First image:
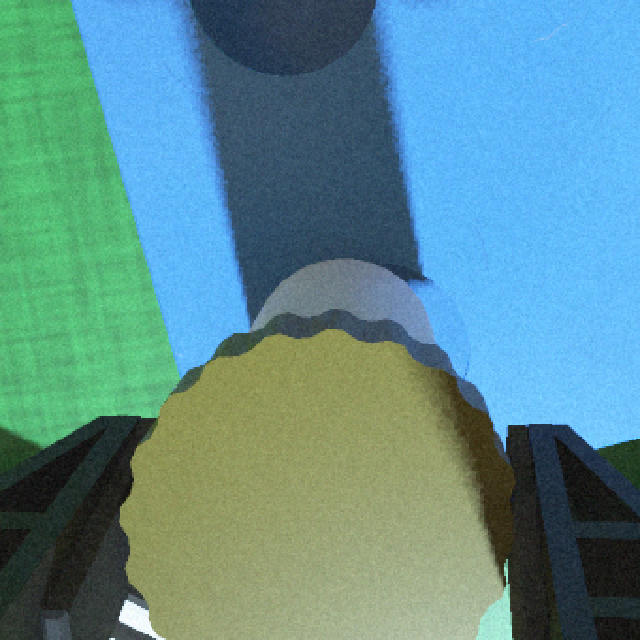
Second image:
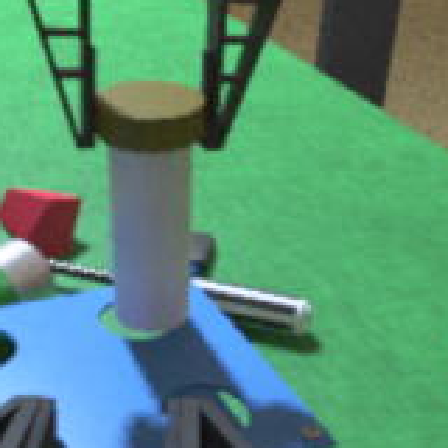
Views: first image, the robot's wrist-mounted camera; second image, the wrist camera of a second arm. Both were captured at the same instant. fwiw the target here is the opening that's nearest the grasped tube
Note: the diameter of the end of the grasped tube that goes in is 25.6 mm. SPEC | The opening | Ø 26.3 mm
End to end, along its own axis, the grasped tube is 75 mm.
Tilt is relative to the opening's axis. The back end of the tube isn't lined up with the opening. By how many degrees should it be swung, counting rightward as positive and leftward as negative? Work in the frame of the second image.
+1.7°
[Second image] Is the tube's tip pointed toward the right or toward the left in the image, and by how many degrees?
Toward the right, 1.7°
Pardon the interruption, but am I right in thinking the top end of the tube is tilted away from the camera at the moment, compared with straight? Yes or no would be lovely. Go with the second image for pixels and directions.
No
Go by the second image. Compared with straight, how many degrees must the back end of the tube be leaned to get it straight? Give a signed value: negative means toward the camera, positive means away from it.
+3.1°
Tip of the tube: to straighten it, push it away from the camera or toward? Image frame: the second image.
Toward
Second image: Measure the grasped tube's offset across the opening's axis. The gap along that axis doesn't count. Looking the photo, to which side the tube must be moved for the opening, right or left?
Left
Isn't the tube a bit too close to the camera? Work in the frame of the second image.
Yes
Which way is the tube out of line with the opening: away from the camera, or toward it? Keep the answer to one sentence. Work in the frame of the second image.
It is out of line toward the camera.
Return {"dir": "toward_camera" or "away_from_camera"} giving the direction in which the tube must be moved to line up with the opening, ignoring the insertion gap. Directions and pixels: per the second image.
{"dir": "away_from_camera"}
